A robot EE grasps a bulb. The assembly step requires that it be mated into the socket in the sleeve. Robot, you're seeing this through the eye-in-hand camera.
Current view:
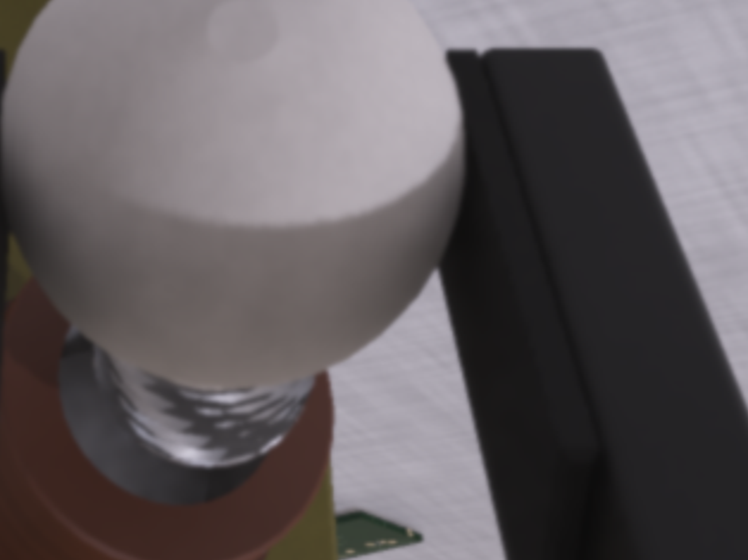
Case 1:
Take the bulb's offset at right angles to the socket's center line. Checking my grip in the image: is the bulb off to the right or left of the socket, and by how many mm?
Right, 1 mm
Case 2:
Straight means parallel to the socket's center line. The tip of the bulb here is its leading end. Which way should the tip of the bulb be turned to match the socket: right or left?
Left
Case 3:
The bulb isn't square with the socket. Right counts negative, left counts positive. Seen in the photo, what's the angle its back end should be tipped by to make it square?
-16°
